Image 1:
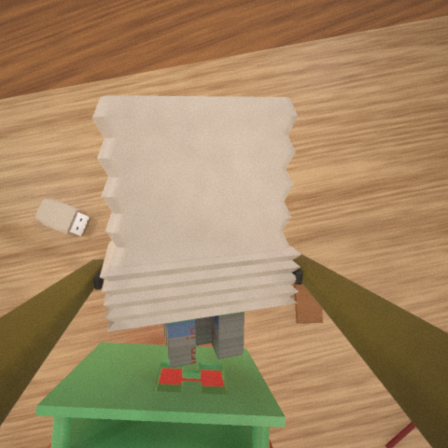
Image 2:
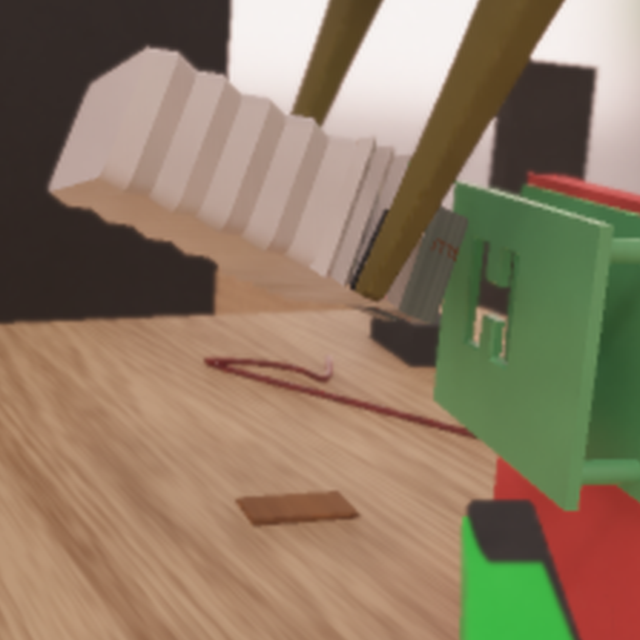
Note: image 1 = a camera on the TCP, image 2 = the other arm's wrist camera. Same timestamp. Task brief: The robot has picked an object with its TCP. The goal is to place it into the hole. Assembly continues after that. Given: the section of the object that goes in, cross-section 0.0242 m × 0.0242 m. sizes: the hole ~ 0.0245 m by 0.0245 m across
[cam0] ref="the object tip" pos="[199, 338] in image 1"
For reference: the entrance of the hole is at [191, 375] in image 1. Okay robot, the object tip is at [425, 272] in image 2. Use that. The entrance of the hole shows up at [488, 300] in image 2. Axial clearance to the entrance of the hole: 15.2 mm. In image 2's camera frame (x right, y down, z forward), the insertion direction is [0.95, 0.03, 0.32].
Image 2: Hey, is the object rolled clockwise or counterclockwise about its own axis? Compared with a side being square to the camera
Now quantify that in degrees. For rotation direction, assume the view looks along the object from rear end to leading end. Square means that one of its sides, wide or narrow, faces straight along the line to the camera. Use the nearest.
counterclockwise, 11 degrees
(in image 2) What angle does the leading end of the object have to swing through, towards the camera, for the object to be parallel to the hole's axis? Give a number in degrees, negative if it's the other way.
+8
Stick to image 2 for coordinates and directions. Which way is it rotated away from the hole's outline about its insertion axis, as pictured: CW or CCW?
CCW
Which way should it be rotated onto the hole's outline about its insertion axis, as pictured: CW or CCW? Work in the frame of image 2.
CW
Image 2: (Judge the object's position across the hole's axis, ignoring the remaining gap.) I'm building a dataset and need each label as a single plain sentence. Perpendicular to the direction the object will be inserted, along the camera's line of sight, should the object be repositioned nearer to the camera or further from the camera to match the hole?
It should be repositioned nearer to the camera.
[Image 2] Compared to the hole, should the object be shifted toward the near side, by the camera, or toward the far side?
Toward the near side, 0.9 mm.
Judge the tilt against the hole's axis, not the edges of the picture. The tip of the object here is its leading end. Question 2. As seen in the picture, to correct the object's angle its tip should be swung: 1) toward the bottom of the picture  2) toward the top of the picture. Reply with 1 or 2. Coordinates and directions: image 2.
2
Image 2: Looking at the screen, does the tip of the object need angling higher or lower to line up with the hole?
Higher
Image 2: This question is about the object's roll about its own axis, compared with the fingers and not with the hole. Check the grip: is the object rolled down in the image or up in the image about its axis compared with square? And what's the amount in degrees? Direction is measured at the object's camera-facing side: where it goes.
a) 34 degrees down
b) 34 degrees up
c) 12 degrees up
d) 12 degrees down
c
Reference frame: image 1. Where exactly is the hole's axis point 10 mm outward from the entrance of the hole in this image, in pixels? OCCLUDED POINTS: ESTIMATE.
[192, 347]
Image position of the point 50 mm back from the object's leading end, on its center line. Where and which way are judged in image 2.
[225, 183]
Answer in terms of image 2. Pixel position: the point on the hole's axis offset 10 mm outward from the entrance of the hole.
[447, 299]
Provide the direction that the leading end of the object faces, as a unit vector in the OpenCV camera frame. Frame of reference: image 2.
[0.83, 0.36, 0.43]
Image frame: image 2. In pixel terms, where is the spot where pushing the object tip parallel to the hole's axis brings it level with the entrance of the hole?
[488, 274]
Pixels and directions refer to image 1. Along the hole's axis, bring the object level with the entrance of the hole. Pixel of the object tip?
[197, 382]
